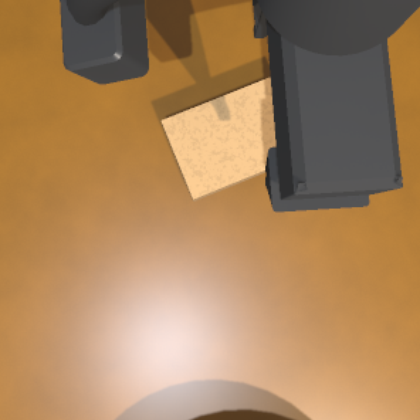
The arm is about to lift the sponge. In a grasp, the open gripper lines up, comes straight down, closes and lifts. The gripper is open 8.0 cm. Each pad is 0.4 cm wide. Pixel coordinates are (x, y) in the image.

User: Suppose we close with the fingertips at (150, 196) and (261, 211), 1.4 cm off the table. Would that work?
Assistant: No.
